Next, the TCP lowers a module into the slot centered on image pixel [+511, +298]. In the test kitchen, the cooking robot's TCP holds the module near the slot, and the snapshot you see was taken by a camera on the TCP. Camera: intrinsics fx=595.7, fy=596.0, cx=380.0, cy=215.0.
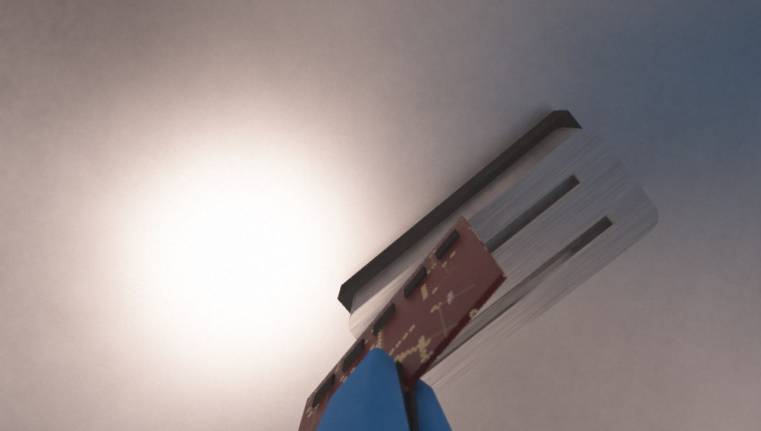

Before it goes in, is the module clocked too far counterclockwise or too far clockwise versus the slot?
counterclockwise
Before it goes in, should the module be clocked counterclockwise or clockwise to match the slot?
clockwise
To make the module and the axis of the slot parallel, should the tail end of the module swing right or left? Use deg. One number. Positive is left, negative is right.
0
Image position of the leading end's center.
(384, 311)
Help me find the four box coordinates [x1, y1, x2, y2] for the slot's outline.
[413, 216, 613, 376]
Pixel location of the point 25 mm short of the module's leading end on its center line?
(383, 342)
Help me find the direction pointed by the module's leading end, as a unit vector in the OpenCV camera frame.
[0.01, -0.17, 0.99]
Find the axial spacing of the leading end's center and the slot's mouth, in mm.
5.4 mm
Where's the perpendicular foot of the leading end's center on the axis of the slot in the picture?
(514, 303)
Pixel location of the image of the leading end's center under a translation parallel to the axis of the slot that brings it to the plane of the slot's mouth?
(384, 305)
